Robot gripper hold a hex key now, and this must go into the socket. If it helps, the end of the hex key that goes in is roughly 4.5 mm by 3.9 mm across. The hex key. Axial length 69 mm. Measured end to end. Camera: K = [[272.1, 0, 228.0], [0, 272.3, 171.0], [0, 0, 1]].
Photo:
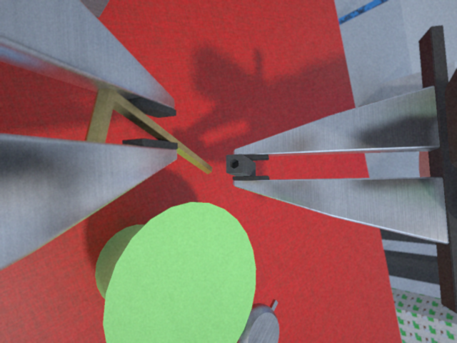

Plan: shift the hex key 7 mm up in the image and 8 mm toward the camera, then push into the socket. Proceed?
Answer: Not yet. Tilt the hex key's tail end 9° down in the image and 3° toward the camera, pivoting on its tip. Turn it 3° counterclockwise, as seen from its tail end. Then make that move, and guide it straight in.
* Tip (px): (208,169)
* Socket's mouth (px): (234,163)
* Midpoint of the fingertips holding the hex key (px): (168,130)
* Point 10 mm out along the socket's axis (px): (227,160)
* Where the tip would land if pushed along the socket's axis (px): (214,171)
